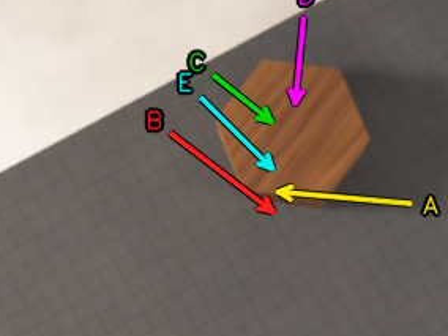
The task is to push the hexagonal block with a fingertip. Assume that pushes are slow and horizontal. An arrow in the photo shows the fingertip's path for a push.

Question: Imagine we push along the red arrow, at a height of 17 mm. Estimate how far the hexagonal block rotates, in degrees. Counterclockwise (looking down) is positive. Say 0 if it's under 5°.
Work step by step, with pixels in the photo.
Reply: The push goes from (171, 133) to (272, 211).
In the photo, it goes mostly right.
The center of mass is at (292, 135).
The push's line passes below the center of mass.
Pushing right, below the center of mass, turns it counterclockwise.
Answer: 24
